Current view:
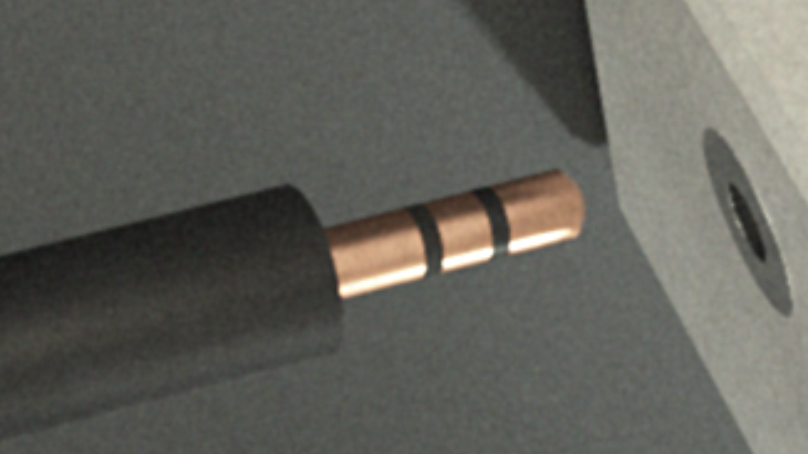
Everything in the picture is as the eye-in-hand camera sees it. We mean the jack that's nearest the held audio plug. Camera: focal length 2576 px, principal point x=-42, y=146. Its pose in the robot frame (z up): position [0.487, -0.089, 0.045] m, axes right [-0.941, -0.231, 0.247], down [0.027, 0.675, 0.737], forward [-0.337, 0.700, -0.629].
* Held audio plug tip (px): x=572, y=201
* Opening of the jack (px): x=747, y=221
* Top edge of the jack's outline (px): x=730, y=181
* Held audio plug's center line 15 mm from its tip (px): x=287, y=274
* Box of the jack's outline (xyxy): [728, 181, 766, 261]
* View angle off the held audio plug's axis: 66 degrees
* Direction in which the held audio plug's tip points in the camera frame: [0.95, -0.23, 0.19]
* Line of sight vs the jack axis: 79 degrees
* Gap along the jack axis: 6.9 mm
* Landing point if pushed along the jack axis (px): x=705, y=148
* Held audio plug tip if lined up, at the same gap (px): x=611, y=275
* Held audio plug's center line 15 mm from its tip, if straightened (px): x=286, y=314
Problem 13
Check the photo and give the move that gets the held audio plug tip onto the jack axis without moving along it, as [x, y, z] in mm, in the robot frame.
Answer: [0.0, 0.1, 4.6]
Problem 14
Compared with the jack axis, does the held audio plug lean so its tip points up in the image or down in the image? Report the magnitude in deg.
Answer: 6 degrees down
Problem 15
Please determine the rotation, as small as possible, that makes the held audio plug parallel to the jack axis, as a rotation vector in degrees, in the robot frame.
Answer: [-2, 3, 17]
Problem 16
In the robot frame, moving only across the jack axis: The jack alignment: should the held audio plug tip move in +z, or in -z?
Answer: +z
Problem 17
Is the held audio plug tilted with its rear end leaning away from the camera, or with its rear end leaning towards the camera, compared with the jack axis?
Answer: Towards
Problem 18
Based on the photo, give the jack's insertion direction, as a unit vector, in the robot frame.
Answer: [-0.86, -0.52, 0.00]
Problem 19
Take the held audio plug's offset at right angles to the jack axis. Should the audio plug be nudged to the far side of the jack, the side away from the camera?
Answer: No
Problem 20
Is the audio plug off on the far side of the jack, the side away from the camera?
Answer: Yes
